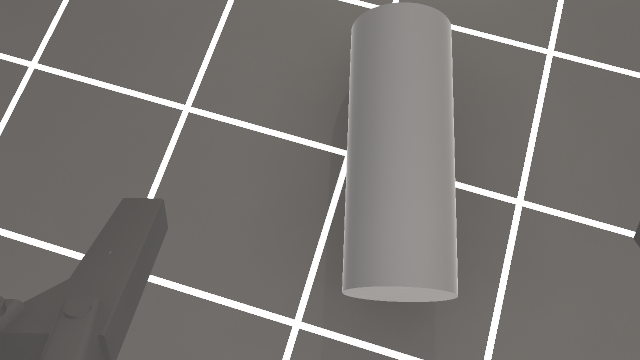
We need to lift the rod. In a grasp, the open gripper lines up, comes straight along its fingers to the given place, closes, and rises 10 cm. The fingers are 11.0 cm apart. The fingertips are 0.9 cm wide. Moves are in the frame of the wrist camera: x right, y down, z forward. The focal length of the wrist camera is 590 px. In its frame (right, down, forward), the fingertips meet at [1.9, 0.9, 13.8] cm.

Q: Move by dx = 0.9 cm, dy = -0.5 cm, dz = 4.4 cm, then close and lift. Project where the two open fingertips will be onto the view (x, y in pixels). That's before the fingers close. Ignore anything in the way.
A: [231, 189] and [590, 197]

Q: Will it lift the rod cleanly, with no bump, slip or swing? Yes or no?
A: Yes
